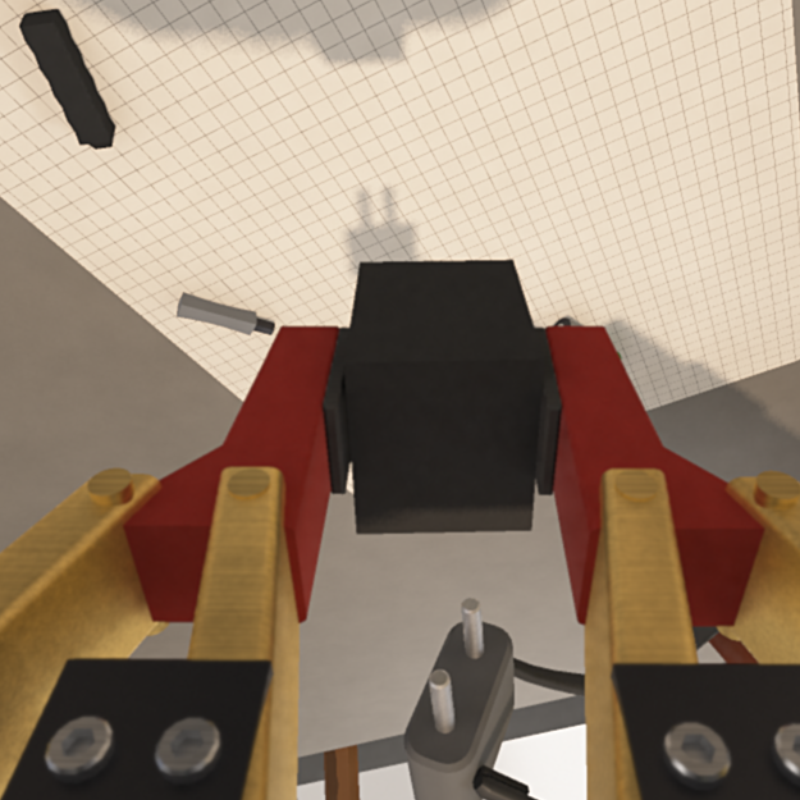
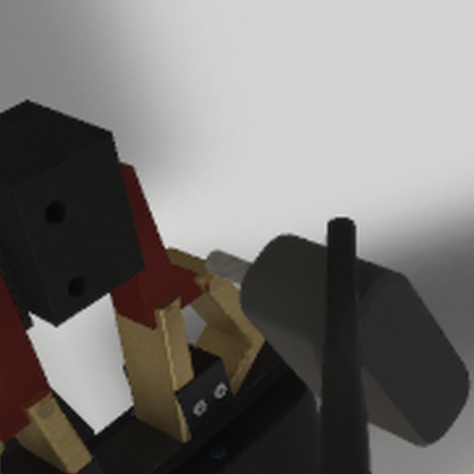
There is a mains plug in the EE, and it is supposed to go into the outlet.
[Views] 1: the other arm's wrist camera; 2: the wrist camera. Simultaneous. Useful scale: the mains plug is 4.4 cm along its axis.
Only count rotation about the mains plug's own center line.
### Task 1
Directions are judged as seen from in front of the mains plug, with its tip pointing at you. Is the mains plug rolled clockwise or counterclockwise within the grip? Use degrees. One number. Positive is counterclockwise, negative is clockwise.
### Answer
-29
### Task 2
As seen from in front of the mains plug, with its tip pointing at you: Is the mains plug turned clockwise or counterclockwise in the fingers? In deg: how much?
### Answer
Clockwise, 29 deg
